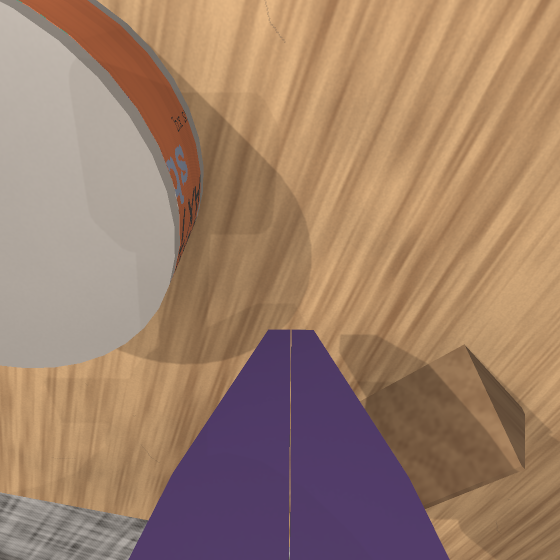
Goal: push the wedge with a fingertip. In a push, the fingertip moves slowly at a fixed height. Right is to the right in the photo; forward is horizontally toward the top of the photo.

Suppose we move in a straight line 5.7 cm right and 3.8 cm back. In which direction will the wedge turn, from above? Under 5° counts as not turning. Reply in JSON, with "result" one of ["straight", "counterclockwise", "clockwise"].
{"result": "clockwise"}
